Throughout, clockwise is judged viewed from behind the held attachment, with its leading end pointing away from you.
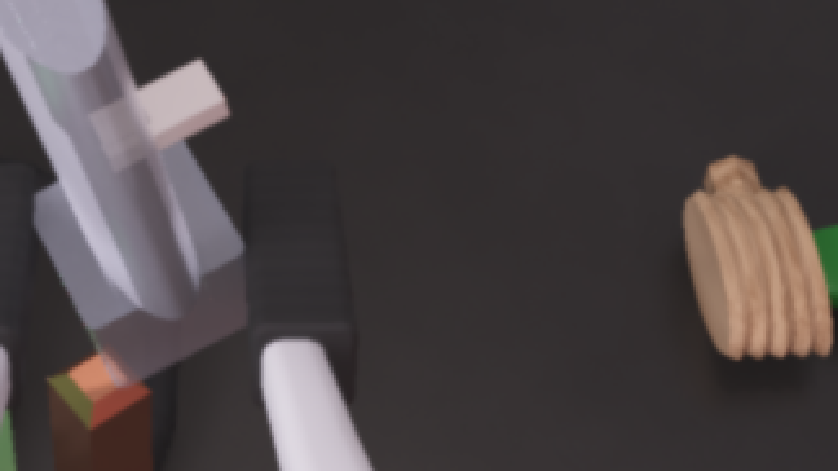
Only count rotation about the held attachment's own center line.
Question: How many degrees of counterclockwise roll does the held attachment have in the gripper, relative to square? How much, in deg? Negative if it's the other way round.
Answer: +25
